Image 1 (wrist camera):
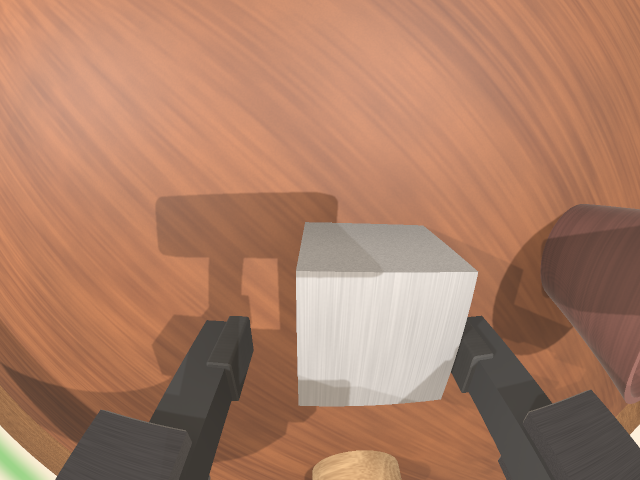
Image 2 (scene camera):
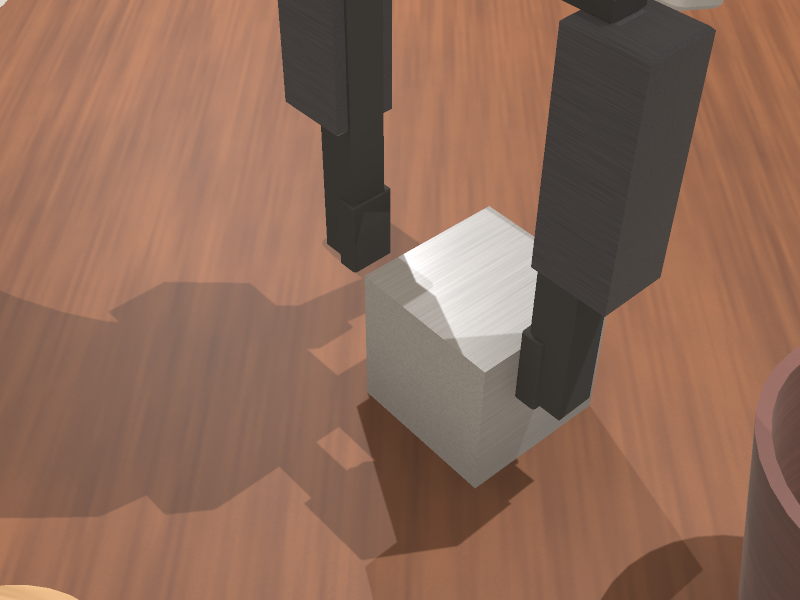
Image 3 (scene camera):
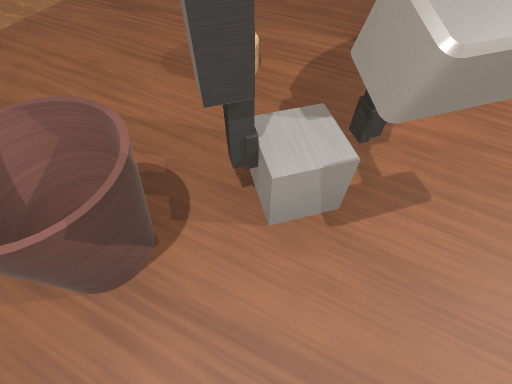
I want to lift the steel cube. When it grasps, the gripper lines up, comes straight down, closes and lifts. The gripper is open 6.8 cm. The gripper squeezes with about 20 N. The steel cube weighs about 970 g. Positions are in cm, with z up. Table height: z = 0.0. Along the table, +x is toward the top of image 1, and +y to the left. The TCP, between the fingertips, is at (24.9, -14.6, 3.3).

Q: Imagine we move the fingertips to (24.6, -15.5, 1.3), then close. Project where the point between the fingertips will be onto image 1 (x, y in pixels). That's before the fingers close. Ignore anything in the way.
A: (365, 312)

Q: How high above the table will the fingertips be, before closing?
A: 1.3 cm

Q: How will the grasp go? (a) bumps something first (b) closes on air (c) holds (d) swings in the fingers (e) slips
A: c

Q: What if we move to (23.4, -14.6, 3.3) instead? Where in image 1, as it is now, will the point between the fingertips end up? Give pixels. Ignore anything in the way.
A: (346, 366)

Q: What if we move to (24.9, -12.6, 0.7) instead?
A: (295, 300)

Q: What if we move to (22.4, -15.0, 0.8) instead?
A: (350, 348)

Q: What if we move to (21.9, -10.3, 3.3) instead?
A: (239, 391)

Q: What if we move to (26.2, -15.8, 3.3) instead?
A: (385, 303)

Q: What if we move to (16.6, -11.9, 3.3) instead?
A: (286, 458)

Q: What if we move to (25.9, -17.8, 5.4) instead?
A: (464, 343)
